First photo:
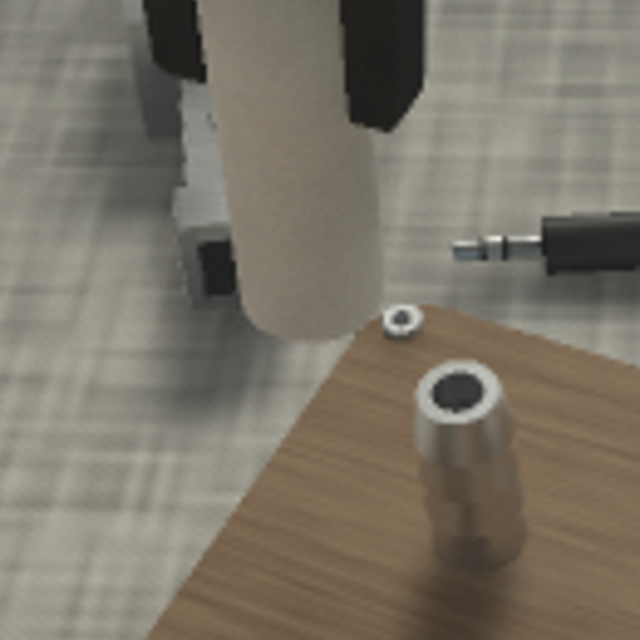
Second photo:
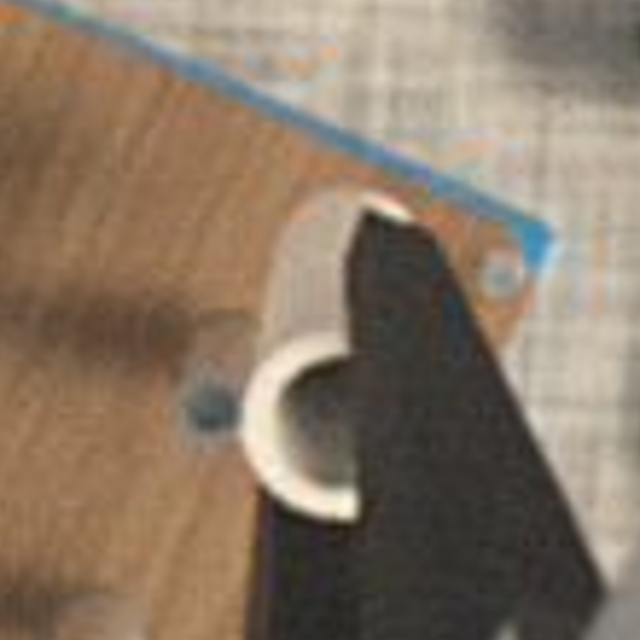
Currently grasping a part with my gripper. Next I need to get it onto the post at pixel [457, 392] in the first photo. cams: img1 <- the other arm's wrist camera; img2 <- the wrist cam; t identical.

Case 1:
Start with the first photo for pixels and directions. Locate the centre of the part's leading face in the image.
(313, 291)
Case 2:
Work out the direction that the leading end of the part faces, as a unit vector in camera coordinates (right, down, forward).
[0.02, 0.60, 0.80]
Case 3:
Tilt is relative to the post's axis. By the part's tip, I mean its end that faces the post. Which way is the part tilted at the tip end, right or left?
Left
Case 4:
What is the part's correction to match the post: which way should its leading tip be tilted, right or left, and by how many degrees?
Right, 4 degrees
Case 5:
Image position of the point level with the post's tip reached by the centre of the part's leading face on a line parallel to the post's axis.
(314, 295)
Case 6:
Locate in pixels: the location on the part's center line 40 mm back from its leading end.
(283, 33)
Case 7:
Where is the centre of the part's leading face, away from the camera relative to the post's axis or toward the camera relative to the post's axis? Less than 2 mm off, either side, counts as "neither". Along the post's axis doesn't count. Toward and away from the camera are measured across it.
away
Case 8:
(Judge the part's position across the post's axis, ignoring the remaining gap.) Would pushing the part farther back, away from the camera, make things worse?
Yes
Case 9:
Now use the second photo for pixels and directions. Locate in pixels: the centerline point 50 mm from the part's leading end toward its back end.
(343, 407)
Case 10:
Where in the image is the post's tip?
(211, 407)
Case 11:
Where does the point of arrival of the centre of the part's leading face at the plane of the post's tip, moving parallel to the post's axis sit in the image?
(349, 260)
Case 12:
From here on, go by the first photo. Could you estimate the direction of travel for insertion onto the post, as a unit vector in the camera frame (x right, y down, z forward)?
[0.09, 0.59, 0.80]
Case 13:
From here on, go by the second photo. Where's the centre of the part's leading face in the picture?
(349, 261)
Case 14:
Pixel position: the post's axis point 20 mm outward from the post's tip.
(193, 457)
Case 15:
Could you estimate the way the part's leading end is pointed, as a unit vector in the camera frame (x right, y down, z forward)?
[0.17, -0.28, 0.94]
